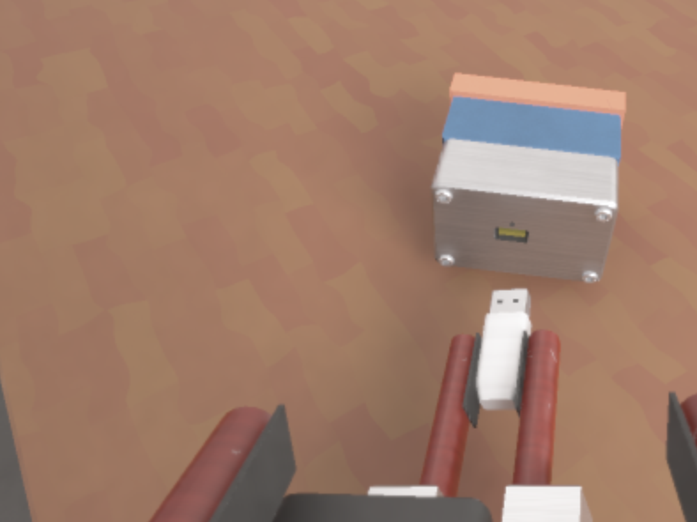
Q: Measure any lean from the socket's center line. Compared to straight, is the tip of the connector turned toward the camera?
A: Yes

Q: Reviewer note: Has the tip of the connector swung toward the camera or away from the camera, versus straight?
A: The tip has swung 3° toward the camera.

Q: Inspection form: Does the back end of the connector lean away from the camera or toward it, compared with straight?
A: The back end leans 3° away from the camera.

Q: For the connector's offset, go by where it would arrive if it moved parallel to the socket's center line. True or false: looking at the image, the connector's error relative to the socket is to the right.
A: True

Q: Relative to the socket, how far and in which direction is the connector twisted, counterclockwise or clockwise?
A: It's twisted 17° counterclockwise.

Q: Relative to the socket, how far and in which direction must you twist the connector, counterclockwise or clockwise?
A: Twist it 17° clockwise.

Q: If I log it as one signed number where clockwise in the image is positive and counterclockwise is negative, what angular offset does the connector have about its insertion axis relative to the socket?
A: -17°
